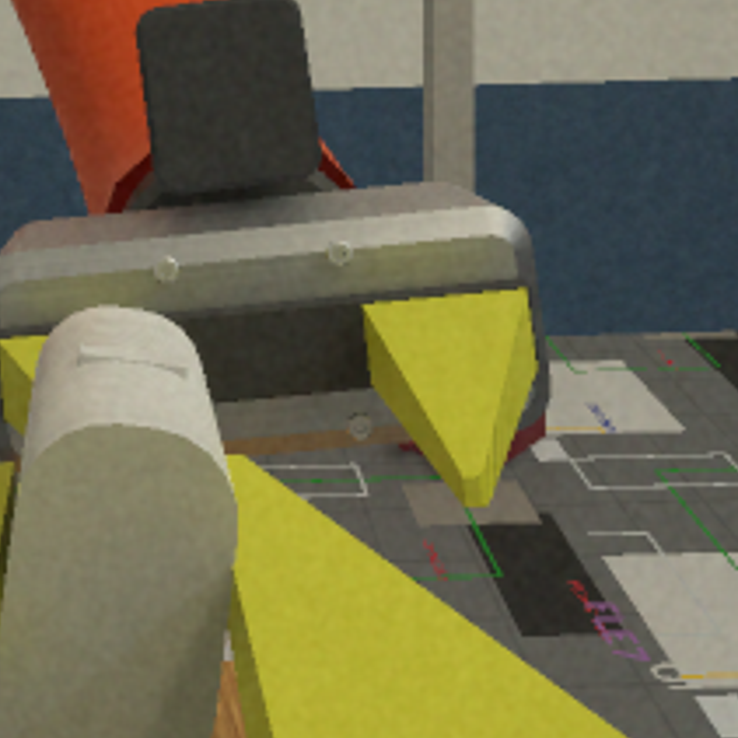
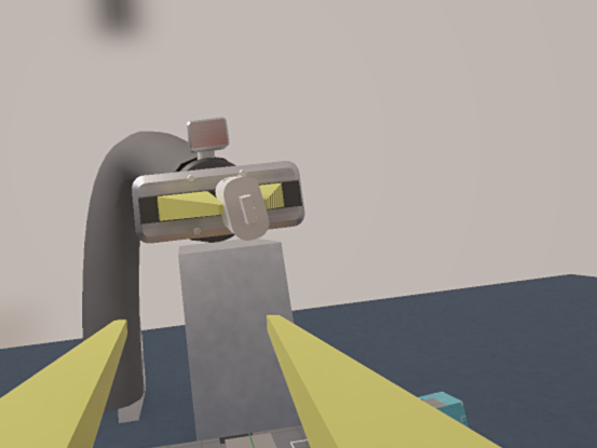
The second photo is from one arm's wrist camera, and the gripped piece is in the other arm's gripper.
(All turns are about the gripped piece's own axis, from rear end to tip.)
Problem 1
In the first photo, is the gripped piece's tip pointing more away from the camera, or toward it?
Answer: Away

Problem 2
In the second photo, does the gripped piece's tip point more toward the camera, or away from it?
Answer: Toward

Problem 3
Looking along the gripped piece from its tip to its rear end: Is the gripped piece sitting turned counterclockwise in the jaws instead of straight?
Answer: Yes

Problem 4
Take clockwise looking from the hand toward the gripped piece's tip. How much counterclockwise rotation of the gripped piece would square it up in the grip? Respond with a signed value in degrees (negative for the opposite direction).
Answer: 9
